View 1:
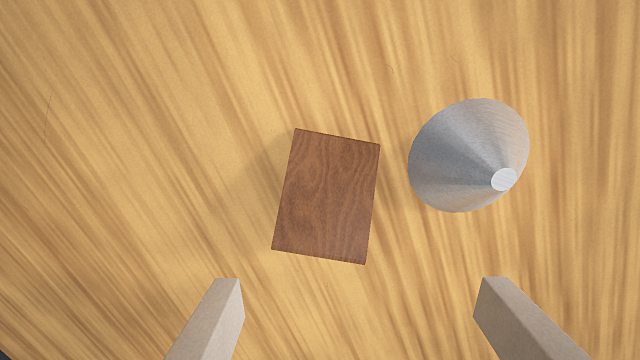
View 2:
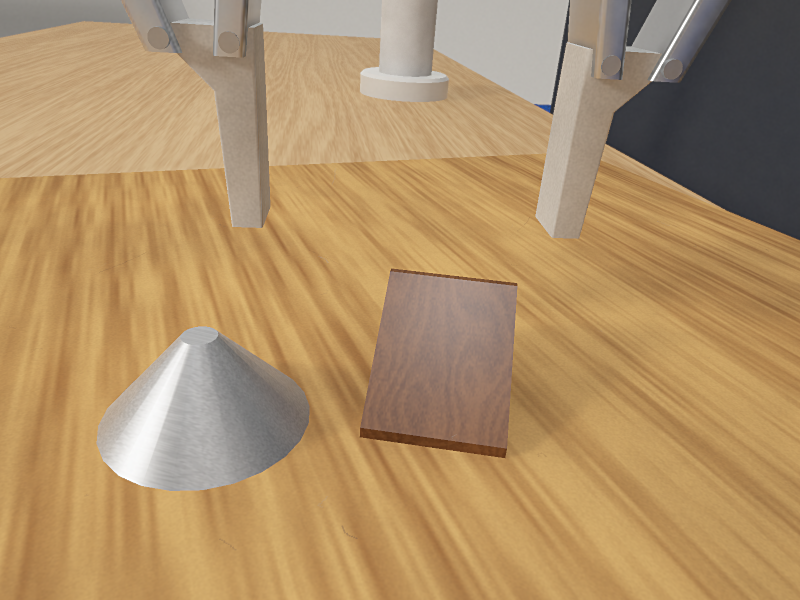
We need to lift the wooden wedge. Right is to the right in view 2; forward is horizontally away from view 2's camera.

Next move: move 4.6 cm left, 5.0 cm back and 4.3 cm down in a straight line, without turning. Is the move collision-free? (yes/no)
no
